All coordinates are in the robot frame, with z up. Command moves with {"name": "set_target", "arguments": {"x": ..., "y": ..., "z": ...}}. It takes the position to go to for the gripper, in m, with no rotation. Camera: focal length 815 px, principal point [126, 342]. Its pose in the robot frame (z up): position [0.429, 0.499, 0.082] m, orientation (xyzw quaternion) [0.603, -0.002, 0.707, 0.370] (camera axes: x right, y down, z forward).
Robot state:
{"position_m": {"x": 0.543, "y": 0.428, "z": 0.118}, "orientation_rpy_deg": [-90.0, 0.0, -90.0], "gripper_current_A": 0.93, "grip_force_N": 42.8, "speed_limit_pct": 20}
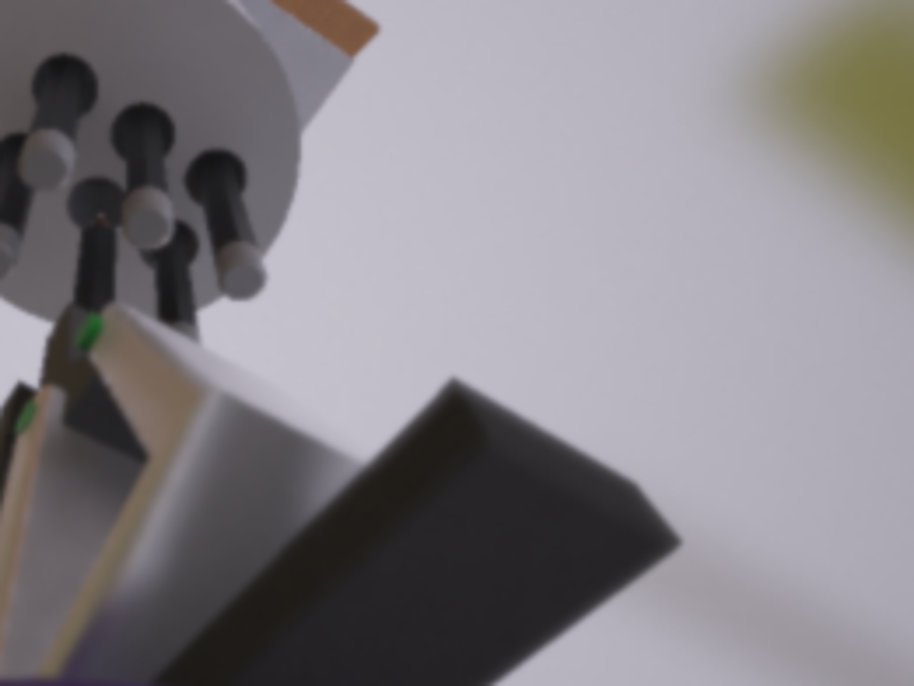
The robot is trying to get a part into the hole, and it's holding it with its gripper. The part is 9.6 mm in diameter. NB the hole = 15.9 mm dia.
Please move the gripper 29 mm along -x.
{"name": "set_target", "arguments": {"x": 0.514, "y": 0.428, "z": 0.118}}

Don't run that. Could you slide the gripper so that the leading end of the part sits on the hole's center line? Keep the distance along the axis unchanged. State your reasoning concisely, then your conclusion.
Now at {"x": 0.543, "y": 0.428, "z": 0.118}
Move by {"x": 0.000, "y": -0.001, "z": -0.001}
x: 0.543 + 0.000 = 0.543
y: 0.428 - 0.001 = 0.427
z: 0.118 - 0.001 = 0.117
So: {"name": "set_target", "arguments": {"x": 0.543, "y": 0.427, "z": 0.117}}
